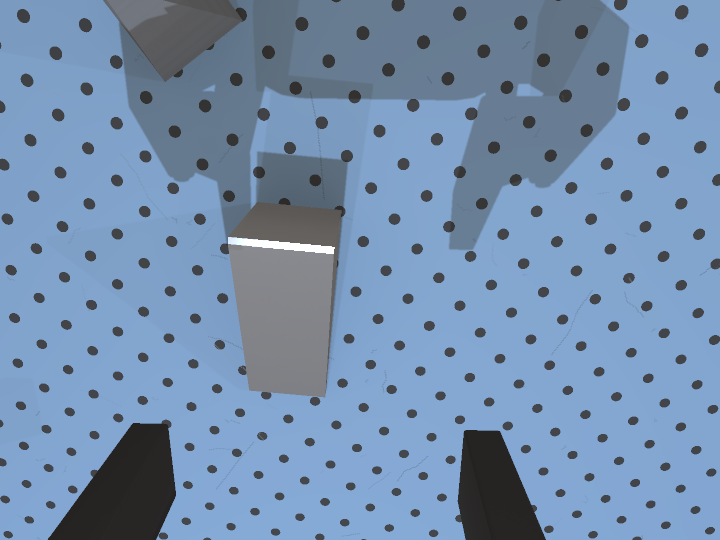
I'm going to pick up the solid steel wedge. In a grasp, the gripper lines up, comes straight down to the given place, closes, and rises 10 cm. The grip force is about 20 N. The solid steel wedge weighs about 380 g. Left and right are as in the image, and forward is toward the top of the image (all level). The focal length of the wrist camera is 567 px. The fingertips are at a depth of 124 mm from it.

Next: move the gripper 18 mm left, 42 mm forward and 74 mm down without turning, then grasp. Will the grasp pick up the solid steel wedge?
Yes.
